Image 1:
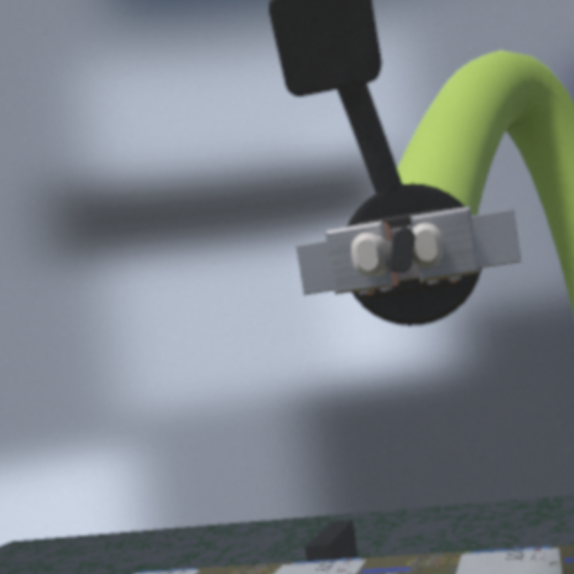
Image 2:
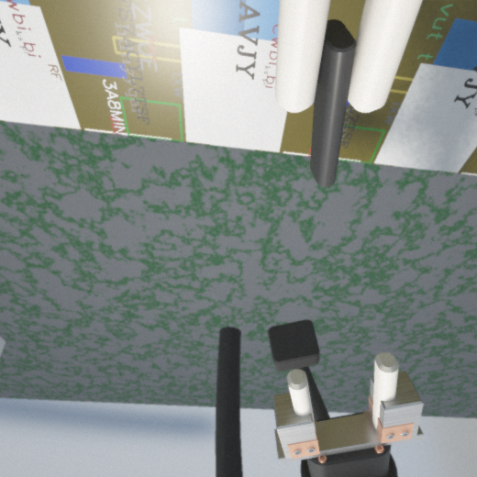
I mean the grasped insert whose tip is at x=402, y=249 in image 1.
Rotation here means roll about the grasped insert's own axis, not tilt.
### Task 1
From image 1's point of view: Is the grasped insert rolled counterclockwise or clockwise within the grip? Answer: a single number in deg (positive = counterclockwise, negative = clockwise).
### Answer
-16

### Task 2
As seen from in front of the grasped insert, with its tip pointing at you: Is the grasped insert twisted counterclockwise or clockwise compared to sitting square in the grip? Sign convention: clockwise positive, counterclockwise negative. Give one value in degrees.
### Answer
16
